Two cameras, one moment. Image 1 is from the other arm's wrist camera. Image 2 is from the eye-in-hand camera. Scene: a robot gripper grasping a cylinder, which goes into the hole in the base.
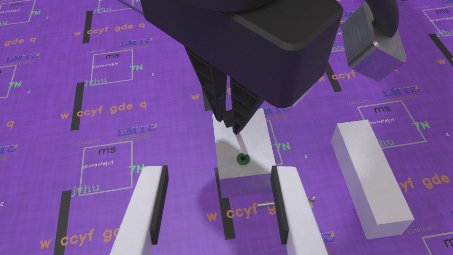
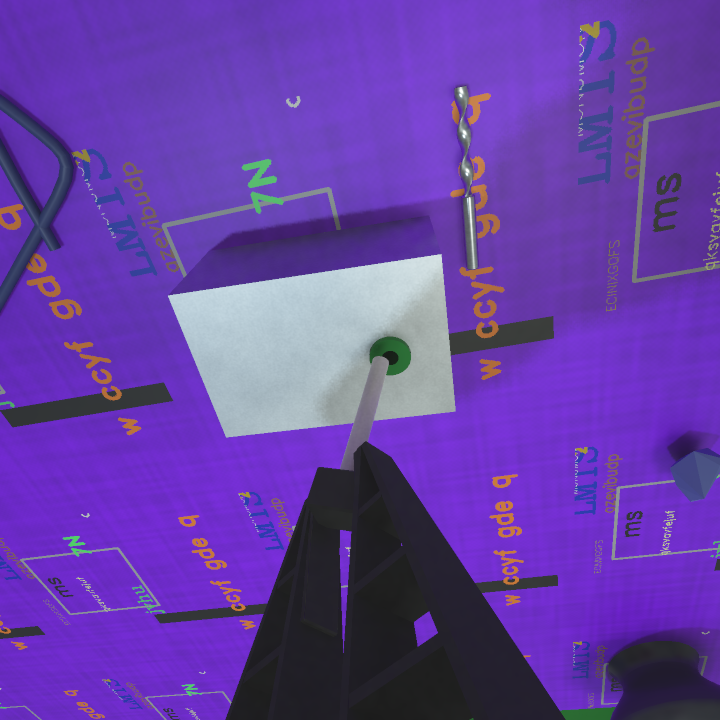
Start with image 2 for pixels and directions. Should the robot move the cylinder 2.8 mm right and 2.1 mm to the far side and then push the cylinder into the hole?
Not yet. Tilt the cylinder's rear end 13° right and 17° to the near side, pivoting on its tip. Then make that move, and guide it straight in.
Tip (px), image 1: [245, 152]
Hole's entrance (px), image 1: [243, 158]
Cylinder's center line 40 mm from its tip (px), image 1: [231, 120]
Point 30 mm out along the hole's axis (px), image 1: [243, 139]
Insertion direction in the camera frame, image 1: [0.04, 0.61, 0.79]
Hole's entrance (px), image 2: [390, 358]
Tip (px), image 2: [380, 361]
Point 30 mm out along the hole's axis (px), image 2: [392, 421]
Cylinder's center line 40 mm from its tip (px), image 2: [344, 487]
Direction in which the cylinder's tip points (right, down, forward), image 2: [0.24, -0.73, 0.64]
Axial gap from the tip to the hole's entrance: 5.4 mm
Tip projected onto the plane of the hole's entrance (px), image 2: [380, 352]
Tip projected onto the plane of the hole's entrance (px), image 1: [245, 155]

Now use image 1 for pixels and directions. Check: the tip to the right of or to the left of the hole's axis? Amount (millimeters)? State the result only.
Right, 2.1 mm

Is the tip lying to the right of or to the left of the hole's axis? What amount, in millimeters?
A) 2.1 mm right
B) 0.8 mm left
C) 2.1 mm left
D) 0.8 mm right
A
